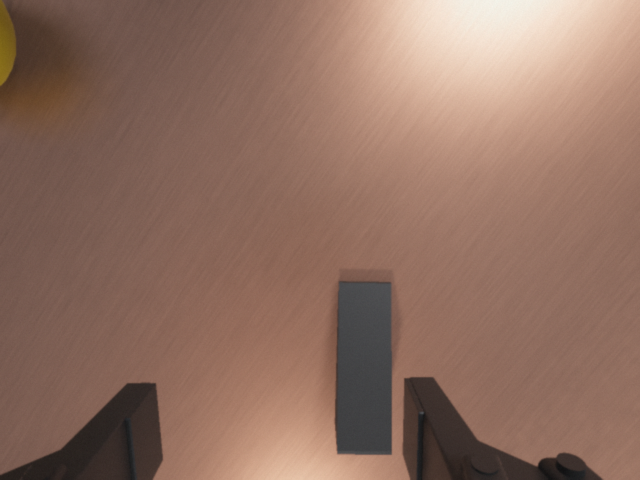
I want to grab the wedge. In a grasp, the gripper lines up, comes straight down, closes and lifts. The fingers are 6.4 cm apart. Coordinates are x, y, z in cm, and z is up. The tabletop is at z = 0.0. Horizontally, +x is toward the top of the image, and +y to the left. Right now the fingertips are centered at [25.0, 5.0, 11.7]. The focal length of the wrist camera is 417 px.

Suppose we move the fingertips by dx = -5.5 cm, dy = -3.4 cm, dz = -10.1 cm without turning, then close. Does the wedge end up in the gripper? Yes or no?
Yes
